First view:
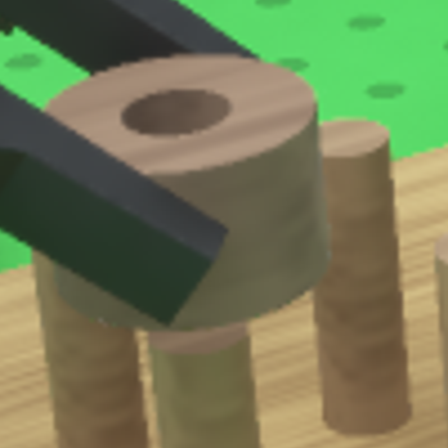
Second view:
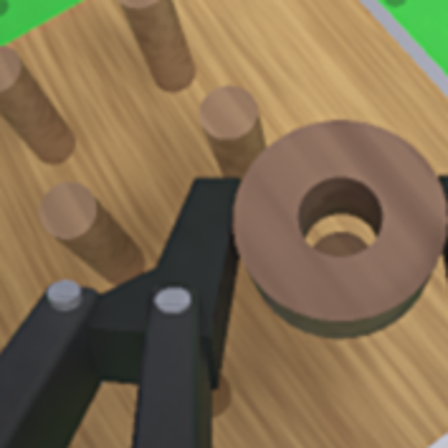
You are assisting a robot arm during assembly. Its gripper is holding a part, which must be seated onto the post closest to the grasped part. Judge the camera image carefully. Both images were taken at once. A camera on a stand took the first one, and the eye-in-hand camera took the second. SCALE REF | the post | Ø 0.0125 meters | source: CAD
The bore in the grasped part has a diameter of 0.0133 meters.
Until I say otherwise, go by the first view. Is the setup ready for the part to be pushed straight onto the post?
Yes. It's lined up and straight, so slide it straight on.
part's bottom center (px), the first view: (193, 267)
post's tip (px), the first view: (197, 330)
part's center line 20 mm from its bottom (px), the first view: (176, 116)
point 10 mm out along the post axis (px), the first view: (189, 257)
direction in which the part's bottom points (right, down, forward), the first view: [0.08, 0.88, 0.46]
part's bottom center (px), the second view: (340, 249)
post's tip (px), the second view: (341, 262)
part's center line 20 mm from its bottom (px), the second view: (340, 217)
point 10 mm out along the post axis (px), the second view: (340, 249)
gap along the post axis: 8.6 mm
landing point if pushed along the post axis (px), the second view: (341, 260)
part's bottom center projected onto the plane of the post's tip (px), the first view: (200, 330)
